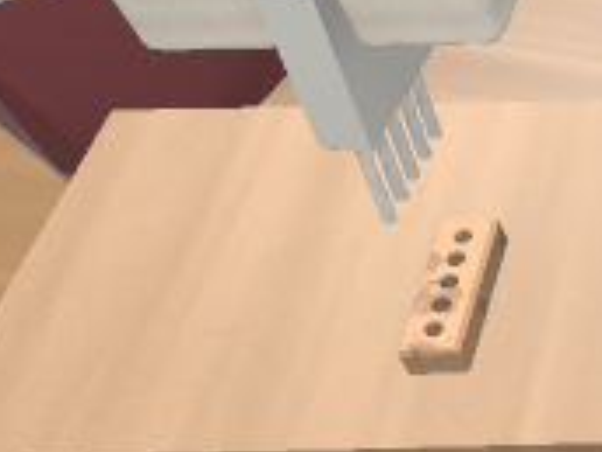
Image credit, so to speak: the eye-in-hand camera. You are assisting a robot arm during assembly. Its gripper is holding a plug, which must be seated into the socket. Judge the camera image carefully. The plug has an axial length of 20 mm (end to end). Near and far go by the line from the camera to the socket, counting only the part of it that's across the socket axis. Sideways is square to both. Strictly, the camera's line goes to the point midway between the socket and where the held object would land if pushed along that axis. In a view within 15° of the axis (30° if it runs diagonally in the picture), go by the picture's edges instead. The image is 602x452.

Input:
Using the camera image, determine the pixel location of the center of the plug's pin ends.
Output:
(413, 176)
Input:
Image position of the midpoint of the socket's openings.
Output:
(448, 281)
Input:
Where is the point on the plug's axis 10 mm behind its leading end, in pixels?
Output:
(372, 63)
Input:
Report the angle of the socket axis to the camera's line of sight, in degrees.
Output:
47°
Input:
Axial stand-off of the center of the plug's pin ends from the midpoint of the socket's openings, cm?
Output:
1.1 cm
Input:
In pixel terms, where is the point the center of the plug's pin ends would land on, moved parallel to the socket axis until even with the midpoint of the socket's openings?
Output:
(465, 273)
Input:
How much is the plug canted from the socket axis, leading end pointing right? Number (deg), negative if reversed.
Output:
-6
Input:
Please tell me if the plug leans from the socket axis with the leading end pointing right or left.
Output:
left
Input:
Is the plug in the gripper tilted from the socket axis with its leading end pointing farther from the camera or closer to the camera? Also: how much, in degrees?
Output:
closer, 2°
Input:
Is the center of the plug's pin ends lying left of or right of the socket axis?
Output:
right
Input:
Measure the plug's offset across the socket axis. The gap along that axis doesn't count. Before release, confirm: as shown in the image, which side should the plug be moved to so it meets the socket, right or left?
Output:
Left
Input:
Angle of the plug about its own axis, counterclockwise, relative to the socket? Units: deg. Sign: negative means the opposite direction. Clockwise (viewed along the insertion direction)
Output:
-3
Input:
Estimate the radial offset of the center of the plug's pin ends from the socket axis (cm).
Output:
0.1 cm
